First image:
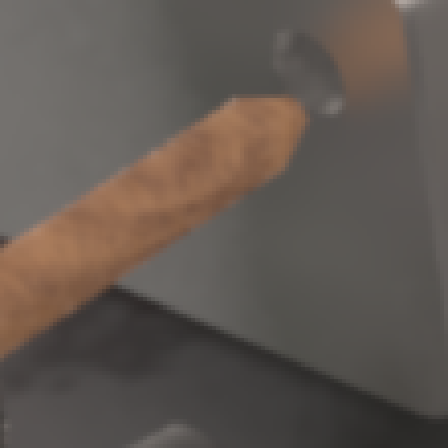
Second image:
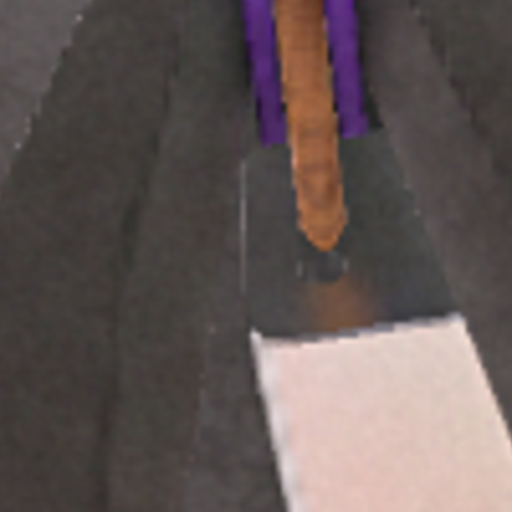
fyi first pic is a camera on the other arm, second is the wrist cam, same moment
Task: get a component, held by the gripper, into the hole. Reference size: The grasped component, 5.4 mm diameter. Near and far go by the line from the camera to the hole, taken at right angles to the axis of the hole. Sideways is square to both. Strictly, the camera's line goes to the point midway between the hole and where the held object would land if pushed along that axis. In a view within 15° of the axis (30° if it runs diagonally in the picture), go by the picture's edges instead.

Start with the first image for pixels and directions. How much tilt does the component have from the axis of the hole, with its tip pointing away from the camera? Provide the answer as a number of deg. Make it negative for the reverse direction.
-2.7

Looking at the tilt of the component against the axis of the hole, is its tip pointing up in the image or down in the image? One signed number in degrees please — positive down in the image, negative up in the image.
+2.4

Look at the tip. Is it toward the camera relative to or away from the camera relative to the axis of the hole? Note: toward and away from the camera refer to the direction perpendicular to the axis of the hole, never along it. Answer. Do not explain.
away

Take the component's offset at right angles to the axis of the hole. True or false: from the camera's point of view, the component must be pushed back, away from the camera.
False

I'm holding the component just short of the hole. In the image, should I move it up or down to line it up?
up
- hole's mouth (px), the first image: (308, 72)
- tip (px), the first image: (293, 112)
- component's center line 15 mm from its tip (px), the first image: (116, 228)
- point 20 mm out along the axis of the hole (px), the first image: (83, 234)
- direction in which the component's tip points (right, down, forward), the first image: [0.60, -0.45, 0.66]
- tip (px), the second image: (325, 244)
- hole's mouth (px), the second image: (322, 267)
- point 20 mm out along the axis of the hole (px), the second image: (294, 125)
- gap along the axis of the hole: 1.1 mm
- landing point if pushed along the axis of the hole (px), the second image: (326, 252)
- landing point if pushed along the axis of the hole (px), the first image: (305, 103)

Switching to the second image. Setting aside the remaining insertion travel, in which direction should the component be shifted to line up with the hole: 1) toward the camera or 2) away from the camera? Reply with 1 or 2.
1
